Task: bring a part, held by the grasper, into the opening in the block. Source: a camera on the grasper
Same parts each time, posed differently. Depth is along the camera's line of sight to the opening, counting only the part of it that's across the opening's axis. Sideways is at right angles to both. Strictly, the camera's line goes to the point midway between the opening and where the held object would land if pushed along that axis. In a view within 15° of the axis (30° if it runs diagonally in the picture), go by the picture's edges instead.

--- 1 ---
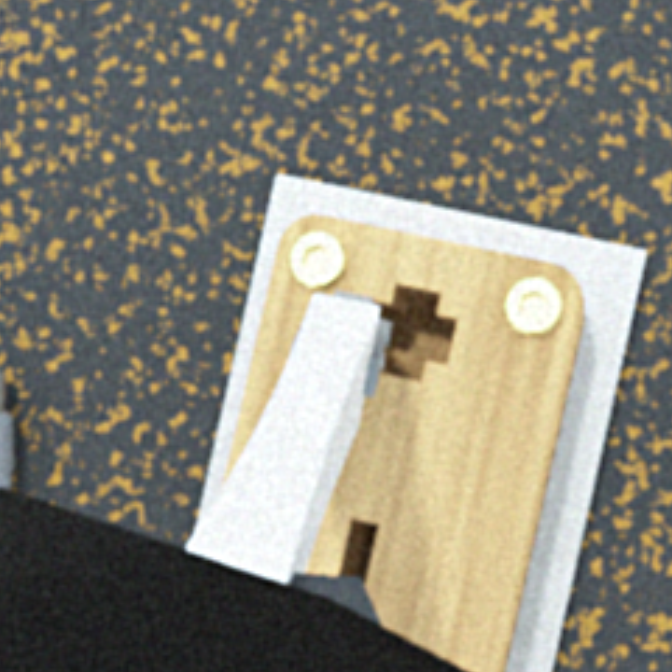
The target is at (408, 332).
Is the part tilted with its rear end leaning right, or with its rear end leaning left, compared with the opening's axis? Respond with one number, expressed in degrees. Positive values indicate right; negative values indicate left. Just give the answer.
2
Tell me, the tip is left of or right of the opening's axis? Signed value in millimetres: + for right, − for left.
-6.3
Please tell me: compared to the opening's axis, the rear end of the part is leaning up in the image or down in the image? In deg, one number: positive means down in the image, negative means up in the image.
21
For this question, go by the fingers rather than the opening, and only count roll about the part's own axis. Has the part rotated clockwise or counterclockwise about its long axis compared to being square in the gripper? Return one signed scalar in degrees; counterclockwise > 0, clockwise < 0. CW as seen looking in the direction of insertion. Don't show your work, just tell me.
-7
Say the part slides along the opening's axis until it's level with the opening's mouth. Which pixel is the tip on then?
(354, 327)
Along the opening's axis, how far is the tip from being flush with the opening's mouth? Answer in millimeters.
Unclear from nearly end-on: roughly 0 to 8 mm. A side view would settle it.

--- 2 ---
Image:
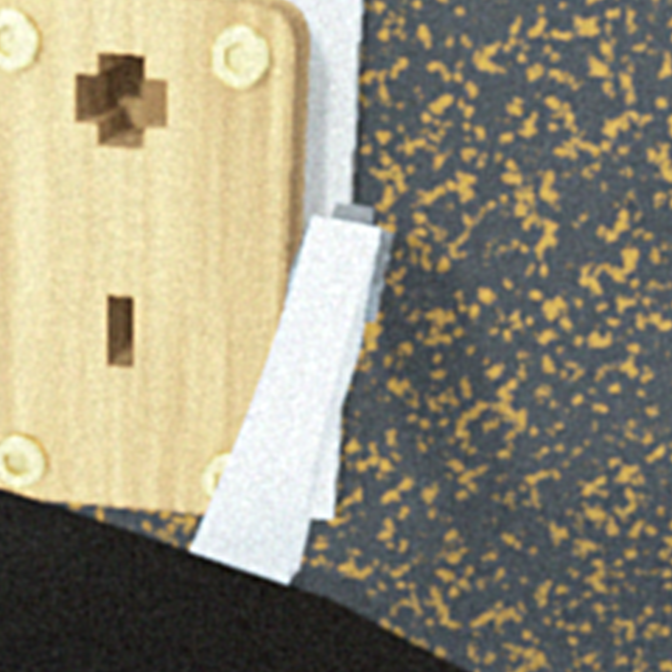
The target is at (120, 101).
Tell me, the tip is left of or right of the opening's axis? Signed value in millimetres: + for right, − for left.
25.6
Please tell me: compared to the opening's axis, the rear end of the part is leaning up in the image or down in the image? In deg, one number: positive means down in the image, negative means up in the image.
9
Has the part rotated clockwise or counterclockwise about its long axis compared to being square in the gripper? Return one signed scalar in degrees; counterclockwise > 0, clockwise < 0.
-7
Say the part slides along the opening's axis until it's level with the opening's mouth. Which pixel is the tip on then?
(353, 230)
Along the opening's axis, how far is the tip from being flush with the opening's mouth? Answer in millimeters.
2.3 mm

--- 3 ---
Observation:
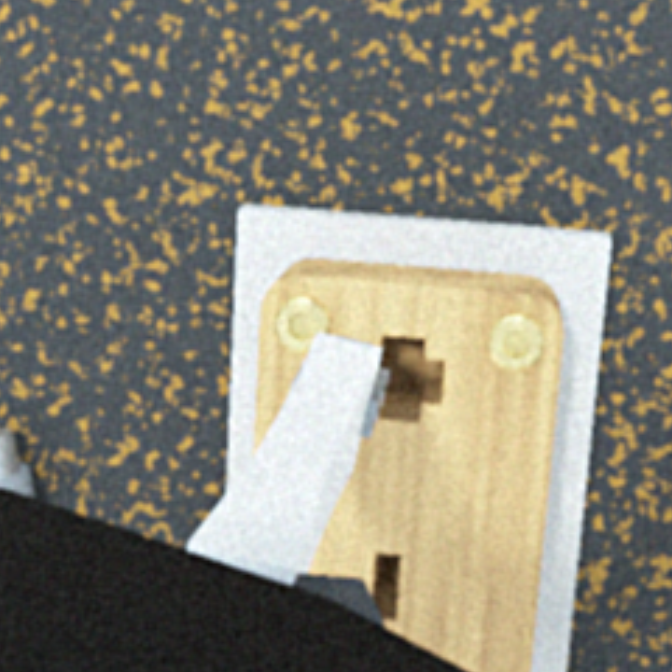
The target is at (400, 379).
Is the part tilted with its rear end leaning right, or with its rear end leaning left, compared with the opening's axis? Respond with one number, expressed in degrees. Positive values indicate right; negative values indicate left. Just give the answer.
0
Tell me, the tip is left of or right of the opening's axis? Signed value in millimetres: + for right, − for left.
-5.3
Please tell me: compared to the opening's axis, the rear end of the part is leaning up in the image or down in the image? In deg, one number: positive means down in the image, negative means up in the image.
0
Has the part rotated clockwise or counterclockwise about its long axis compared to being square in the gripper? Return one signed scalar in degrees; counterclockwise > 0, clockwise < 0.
-10
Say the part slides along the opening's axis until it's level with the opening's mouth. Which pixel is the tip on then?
(355, 358)
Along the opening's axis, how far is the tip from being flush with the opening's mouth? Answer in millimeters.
Unclear from nearly end-on: roughly 0 to 14 mm. A side view would settle it.

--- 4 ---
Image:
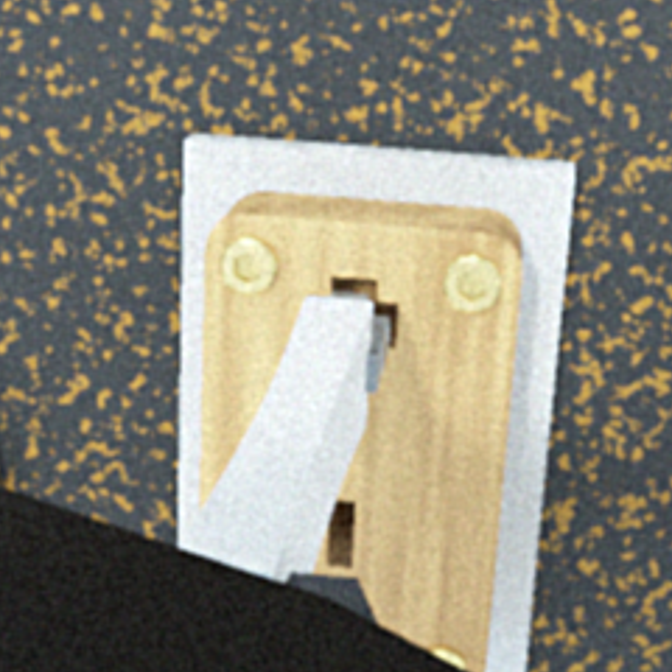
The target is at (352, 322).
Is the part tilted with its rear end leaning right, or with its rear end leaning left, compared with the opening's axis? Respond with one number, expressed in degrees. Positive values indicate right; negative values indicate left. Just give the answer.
0
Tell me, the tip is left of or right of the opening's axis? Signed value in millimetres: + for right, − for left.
0.0
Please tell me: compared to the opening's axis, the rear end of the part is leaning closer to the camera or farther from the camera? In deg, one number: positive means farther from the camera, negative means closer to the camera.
0
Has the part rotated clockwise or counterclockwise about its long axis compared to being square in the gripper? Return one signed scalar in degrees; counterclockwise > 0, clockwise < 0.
0
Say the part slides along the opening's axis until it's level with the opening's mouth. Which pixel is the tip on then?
(352, 322)
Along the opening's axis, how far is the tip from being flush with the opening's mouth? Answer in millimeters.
1.7 mm

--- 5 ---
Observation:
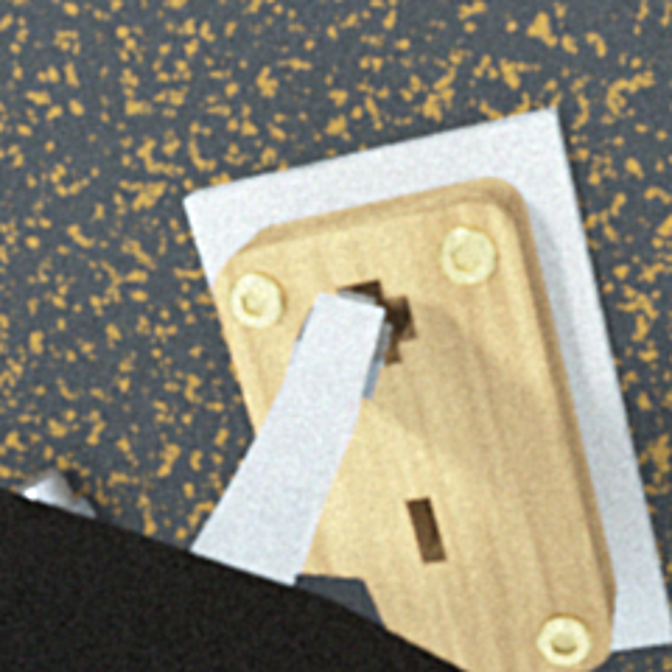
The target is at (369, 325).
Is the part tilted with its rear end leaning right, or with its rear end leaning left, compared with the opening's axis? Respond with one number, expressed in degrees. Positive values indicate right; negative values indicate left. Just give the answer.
5
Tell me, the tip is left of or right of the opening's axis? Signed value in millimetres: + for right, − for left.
-1.4
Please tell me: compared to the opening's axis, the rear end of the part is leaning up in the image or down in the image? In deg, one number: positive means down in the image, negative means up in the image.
-2
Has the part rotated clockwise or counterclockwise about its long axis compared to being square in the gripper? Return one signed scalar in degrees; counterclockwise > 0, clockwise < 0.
-10
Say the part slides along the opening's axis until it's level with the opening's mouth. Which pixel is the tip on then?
(357, 316)
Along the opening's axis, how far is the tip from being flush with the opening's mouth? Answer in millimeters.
3.6 mm

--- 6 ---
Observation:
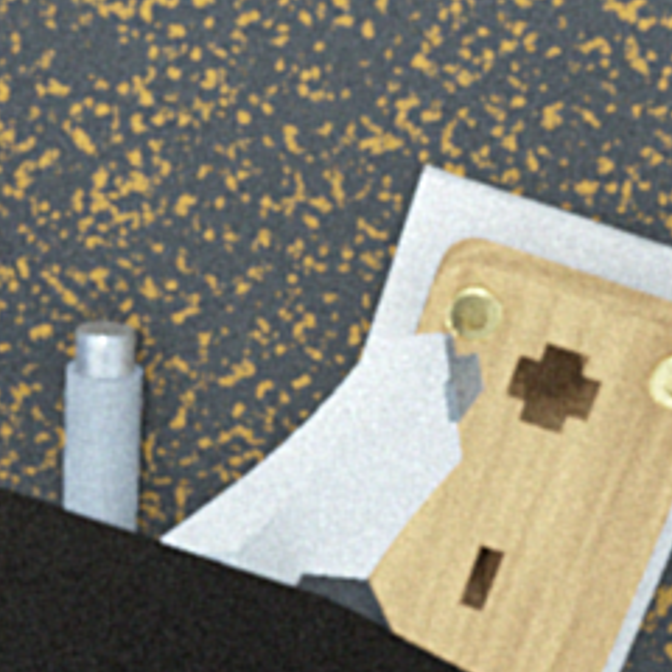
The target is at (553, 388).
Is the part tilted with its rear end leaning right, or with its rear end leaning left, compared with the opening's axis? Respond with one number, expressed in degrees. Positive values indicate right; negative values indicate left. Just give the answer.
-9
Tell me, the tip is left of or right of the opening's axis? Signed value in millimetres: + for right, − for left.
-12.5
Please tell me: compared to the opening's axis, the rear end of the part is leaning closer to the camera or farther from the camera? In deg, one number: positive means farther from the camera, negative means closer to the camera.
-4
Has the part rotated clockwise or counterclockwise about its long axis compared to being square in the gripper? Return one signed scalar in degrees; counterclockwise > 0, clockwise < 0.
13
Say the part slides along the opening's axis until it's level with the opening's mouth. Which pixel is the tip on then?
(449, 346)
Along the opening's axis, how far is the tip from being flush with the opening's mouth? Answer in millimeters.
8.9 mm

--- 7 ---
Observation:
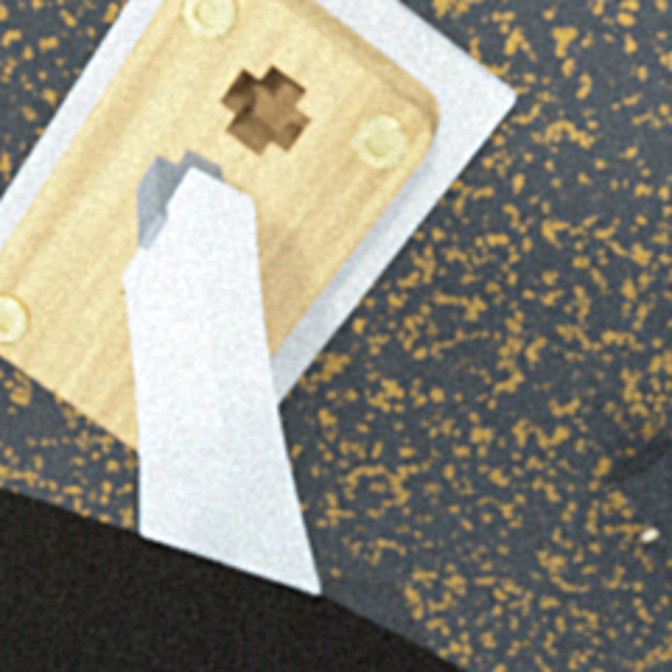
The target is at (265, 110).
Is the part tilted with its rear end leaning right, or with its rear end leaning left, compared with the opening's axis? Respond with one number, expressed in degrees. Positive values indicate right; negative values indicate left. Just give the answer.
16
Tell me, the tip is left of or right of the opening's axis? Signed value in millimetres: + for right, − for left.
-4.4
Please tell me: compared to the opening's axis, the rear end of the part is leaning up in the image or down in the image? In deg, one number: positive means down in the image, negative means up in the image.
11
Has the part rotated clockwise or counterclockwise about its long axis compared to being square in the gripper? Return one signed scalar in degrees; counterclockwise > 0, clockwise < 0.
-32
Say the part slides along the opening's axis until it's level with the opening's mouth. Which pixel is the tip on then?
(231, 134)
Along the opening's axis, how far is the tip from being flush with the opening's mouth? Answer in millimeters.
23.7 mm

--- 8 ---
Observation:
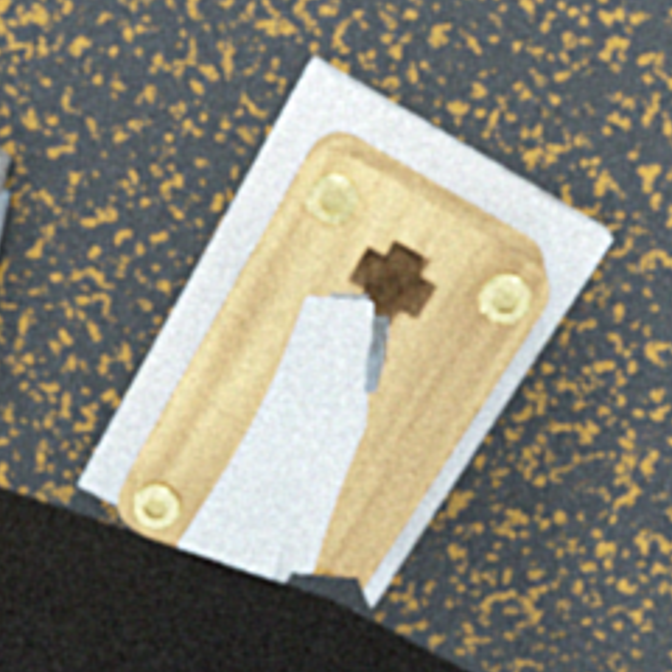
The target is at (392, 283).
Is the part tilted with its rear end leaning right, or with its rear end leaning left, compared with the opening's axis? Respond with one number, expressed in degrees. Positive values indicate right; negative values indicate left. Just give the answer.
-2
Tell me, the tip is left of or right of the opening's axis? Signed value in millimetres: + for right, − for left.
-3.9
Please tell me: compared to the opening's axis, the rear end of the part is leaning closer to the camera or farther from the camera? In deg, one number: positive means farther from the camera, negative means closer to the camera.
-1
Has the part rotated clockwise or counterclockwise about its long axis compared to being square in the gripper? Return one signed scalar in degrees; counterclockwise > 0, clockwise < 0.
0
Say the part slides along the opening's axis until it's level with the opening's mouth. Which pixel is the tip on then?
(363, 269)
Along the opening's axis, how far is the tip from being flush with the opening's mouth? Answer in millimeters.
24.0 mm
